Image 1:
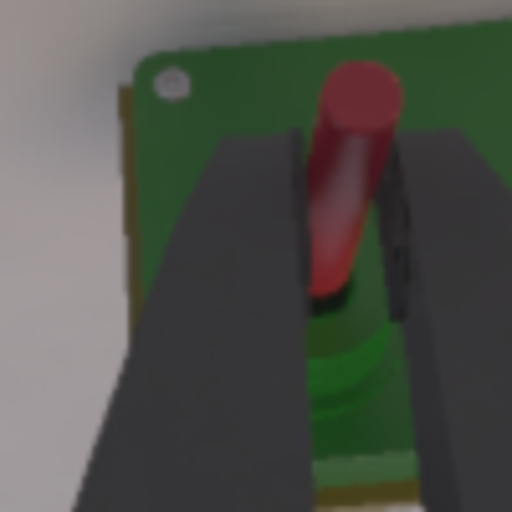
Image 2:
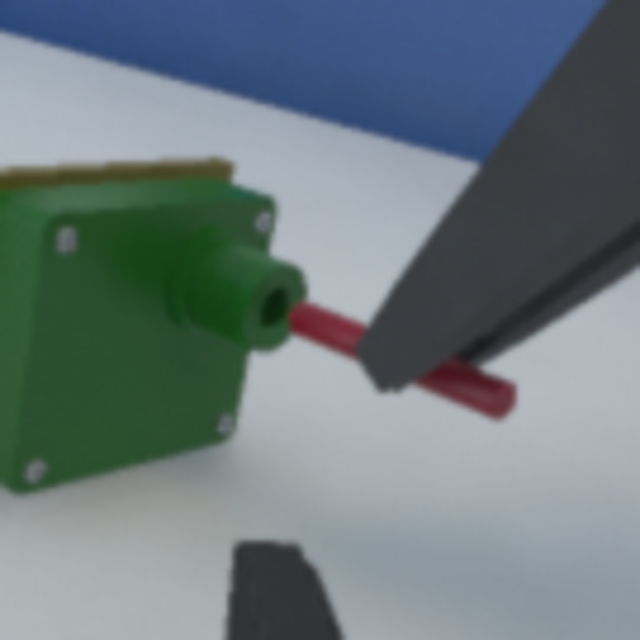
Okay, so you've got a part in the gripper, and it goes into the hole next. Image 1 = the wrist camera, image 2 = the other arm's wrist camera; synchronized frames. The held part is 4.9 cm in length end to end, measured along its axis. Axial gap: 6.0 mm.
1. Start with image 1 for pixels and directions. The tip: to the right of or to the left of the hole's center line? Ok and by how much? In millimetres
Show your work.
Tip at (317, 264), hole at (316, 280)
Gap along the axis ≈ 6.0 mm
Pushed straight in, it lands at (316, 281)
Its miss has a component of 0.4 px left
Scale that way ≈ 8.59 px/mm
Offset = 0.4 / 8.59 = 0.0 mm
=> 0.0 mm
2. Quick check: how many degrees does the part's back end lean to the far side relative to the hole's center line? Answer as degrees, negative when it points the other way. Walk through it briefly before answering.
Tip at (317, 264)
30 mm back along its center line: (342, 171)
If it were straight, that would be at (324, 166)
The difference has a component of 3.2 px to the near side
At about 9.36 px/mm, that's 3.2 / 9.36 = 0.3 mm
Its back end leans asin(0.3 / 30) = 1° that way, so its tip points to the far side
=> -1
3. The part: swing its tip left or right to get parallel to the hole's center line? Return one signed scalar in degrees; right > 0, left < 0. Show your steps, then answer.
Tip at (317, 264)
30 mm back along its center line: (342, 171)
If it were straight, that would be at (324, 166)
The difference has a component of 18.7 px right
At about 10.11 px/mm, that's 18.7 / 10.11 = 1.8 mm
Its back end leans asin(1.8 / 30) = 3° that way, so its tip points left
=> +3
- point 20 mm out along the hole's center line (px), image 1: (321, 221)
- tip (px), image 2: (299, 317)
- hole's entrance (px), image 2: (276, 309)
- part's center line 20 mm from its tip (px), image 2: (378, 349)
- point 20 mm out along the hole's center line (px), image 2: (355, 341)
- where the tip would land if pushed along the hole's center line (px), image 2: (276, 308)
